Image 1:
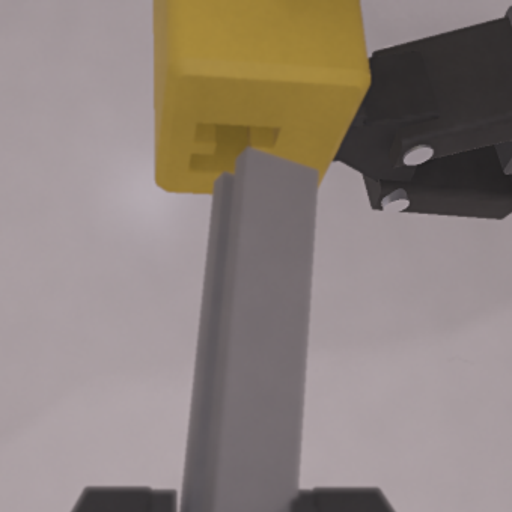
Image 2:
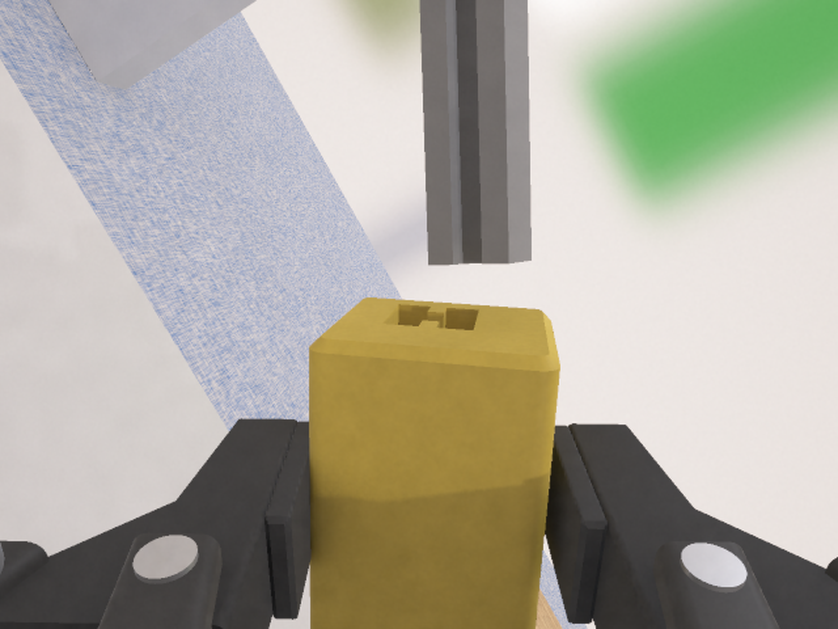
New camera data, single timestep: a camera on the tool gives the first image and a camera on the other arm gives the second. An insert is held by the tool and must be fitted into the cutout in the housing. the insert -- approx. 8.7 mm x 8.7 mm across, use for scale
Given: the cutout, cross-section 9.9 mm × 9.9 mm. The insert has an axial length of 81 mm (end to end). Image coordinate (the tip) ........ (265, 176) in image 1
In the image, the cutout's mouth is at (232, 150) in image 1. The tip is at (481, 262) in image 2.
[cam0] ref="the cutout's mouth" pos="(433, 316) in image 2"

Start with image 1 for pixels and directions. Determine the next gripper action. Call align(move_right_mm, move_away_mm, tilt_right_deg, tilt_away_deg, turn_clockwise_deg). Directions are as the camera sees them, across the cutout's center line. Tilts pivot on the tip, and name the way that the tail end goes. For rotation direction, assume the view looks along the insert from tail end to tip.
align(-3.6, 4.6, 8, -4, -16)
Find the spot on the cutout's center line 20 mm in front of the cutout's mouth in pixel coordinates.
(240, 301)
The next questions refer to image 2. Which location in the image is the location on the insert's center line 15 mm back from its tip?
(478, 120)
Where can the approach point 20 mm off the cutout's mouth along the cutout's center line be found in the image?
(441, 136)
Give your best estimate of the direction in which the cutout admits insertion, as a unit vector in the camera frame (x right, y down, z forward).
[-0.04, 0.97, 0.24]
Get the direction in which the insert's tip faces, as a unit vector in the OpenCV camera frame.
[0.03, 0.99, 0.11]
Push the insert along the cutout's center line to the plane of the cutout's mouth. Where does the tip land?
(477, 325)
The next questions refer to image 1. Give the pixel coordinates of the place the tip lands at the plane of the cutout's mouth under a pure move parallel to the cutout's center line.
(261, 124)
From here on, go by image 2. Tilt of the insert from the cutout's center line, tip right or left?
Right
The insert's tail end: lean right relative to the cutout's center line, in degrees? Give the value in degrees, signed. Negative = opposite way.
-5
